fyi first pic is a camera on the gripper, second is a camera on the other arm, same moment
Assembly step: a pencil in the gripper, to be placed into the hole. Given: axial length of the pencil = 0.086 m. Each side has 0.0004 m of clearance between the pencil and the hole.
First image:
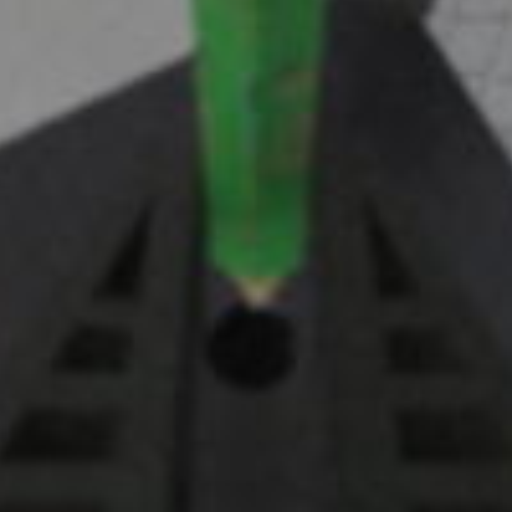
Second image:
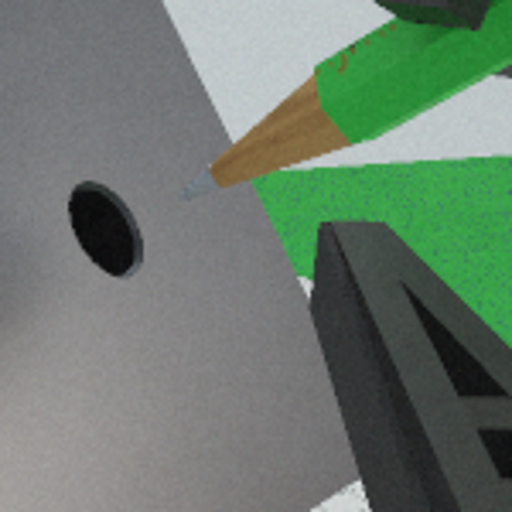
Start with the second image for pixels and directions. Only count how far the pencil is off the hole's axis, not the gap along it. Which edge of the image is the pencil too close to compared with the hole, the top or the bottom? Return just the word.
bottom
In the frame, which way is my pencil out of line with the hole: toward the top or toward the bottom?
bottom
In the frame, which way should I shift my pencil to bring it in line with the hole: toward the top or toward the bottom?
top
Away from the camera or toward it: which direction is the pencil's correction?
Away from the camera.
